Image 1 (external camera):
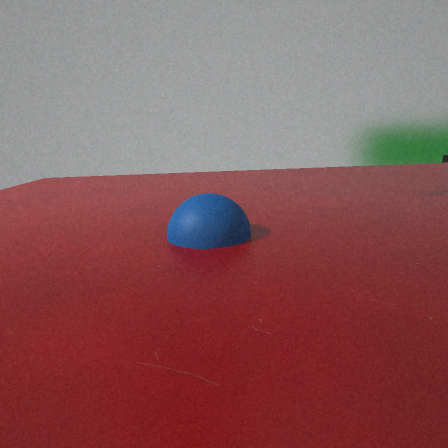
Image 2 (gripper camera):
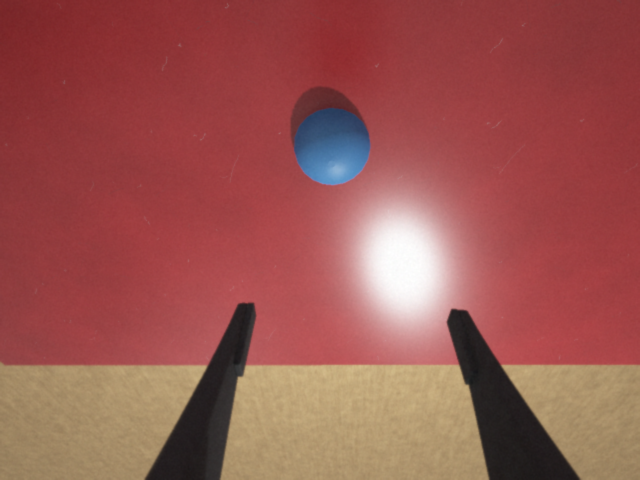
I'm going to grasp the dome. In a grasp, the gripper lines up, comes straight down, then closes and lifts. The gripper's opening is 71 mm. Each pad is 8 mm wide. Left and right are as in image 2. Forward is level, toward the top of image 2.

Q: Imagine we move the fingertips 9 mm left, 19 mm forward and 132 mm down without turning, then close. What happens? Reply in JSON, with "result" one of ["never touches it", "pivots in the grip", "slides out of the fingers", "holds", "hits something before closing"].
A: {"result": "slides out of the fingers"}
